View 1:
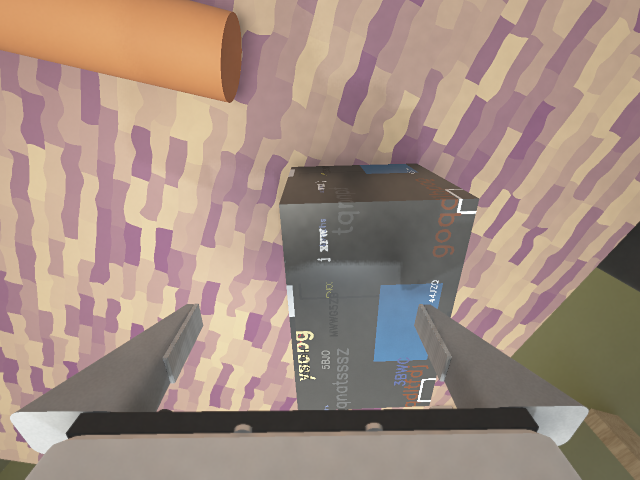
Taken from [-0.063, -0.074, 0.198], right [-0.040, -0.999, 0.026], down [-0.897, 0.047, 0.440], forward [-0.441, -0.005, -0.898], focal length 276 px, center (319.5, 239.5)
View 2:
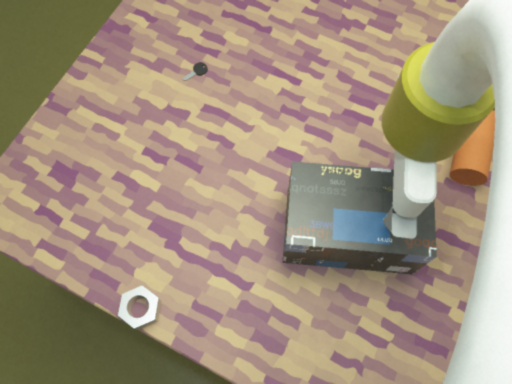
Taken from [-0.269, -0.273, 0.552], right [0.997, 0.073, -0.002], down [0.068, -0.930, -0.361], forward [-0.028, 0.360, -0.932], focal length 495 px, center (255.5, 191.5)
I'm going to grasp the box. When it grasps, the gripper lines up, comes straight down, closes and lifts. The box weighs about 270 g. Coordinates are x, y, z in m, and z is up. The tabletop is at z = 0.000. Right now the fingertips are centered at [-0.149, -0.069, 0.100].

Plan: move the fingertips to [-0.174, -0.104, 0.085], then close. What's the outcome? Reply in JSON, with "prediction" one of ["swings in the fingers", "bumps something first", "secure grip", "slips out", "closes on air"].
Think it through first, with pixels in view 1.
Open fingertips: [286, 327] and [464, 327]
Their height above the table: 0.085 m
Way in: clear.
Between the pads: nothing. They close 0.003 m short of it.
Answer: {"prediction": "closes on air"}

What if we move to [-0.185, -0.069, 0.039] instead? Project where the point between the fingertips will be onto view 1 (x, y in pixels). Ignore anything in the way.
[313, 295]

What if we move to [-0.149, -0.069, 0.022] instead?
[310, 239]

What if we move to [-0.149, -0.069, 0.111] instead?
[310, 331]

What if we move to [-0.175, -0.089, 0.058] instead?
[344, 299]
